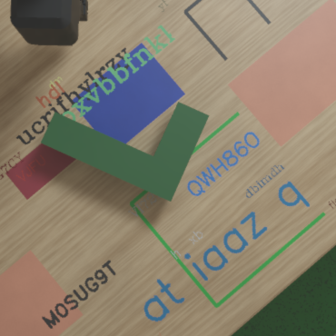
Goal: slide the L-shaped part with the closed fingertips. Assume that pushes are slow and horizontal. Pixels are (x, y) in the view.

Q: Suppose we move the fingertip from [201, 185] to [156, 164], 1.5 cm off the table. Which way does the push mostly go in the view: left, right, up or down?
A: left

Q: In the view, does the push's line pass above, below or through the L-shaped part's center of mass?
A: Through it

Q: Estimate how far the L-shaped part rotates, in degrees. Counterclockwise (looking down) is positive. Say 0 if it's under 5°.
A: 0
